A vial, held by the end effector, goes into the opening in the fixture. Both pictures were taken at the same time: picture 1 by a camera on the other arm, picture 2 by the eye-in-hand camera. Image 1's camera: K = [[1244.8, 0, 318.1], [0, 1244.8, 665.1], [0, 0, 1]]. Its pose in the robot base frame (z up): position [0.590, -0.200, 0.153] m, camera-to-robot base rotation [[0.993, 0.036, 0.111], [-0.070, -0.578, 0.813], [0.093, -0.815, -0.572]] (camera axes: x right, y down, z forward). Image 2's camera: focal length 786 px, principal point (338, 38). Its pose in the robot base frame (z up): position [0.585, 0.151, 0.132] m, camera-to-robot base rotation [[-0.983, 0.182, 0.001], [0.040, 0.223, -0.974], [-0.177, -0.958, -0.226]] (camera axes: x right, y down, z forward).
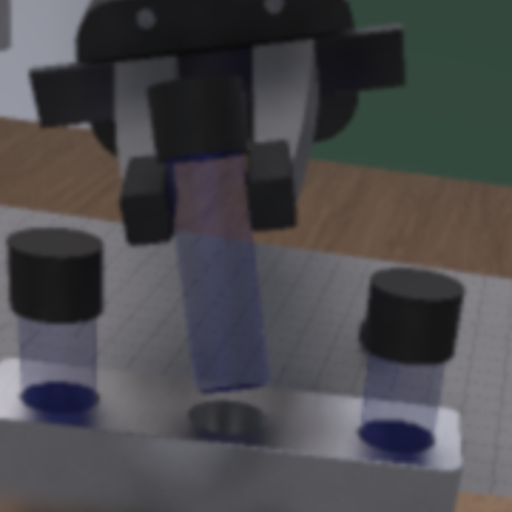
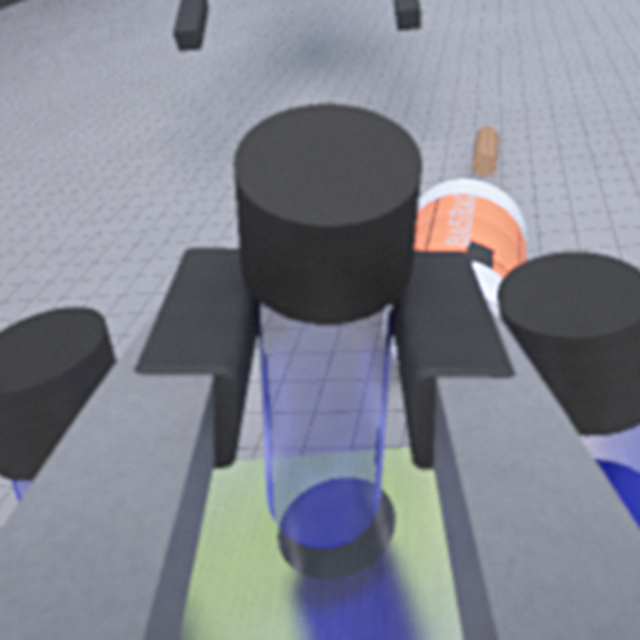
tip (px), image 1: (232, 388)
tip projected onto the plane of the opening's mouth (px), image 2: (331, 527)
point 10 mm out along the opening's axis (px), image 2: (324, 467)
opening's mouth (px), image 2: (336, 524)
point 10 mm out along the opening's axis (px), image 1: (230, 373)
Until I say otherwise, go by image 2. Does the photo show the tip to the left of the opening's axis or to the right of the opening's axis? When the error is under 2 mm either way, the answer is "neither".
neither
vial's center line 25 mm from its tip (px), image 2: (325, 378)
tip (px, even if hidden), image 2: (323, 491)
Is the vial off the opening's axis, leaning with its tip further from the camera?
yes
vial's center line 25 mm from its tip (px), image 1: (217, 268)
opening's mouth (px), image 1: (228, 416)
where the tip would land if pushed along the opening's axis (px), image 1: (231, 415)
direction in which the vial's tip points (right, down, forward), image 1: [0.11, 0.95, 0.31]
